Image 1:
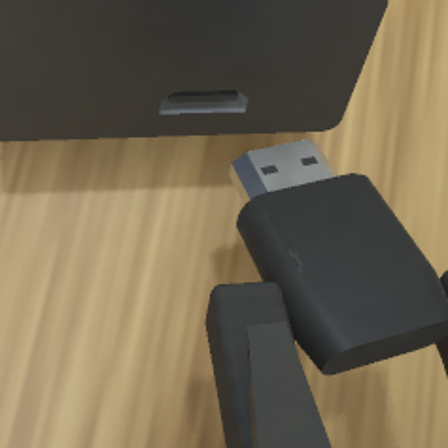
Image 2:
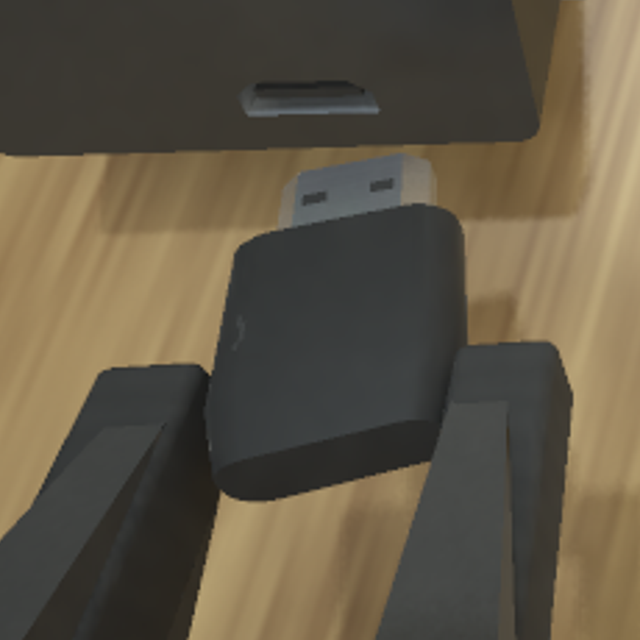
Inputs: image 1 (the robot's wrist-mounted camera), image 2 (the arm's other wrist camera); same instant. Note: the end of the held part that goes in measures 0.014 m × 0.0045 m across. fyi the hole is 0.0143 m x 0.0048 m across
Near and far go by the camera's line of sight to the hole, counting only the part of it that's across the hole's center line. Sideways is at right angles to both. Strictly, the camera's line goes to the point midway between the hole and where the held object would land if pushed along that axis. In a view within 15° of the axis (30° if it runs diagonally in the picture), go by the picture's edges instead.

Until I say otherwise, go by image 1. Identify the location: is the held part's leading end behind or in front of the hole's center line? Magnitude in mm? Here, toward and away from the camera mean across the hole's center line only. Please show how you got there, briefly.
Image 1: tip at (273, 154), hole at (204, 102)
Image 2: tip at (358, 175), hole at (306, 98)
Let g be the gap along the axis, d the offset away from image 1's camera, and s the offset to the right in image 1
s ≈ 8.1 mm
In image 1 it looks 10.0 mm out along the axis: 0.7 g + 0.71 d - 0.04 s = 10.0
In image 2 it looks 7.2 mm across the axis (right is positive): 0.79 d + 0.61 s = 7.2
Solving: g = 11.8 mm, d = 2.9 mm
Answer: Behind, 2.9 mm
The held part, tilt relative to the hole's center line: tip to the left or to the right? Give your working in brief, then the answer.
Tip at (273, 154)
30 mm back along its center line: (384, 339)
If it were straight, that would be at (336, 349)
The difference has a component of 50.9 px to the right
At about 8.97 px/mm, that's 50.9 / 8.97 = 5.7 mm
Its tail end leans asin(5.7 / 30) = 11° that way, so its tip points to the left
Answer: Left
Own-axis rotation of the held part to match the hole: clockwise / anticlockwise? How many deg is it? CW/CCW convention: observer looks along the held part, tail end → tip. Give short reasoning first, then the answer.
Across its tip, its midline runs from (230, 164) to (316, 145)
Matched to the hole, that would run from (230, 163) to (315, 146)
So it's rolled about 2° anticlockwise
Answer: Clockwise, 2°
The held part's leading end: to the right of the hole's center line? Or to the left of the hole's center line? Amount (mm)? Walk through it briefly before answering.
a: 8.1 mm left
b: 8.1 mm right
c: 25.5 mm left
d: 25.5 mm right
Tip at (273, 154), hole at (204, 102)
Gap along the axis ≈ 11.9 mm
Pushed straight in, it lands at (256, 100)
Its miss has a component of 50.7 px to the right
Scale that way ≈ 6.23 px/mm
Offset = 50.7 / 6.23 = 8.1 mm
Answer: b
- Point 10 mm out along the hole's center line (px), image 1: (214, 147)
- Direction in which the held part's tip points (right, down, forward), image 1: [-0.27, -0.69, 0.68]
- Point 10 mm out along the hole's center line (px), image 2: (277, 165)
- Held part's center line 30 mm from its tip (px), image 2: (338, 449)
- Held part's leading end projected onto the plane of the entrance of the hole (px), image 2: (386, 95)
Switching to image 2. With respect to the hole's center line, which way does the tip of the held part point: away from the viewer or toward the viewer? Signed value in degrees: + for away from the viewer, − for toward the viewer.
6
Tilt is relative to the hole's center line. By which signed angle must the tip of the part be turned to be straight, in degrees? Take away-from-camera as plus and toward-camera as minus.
-6°
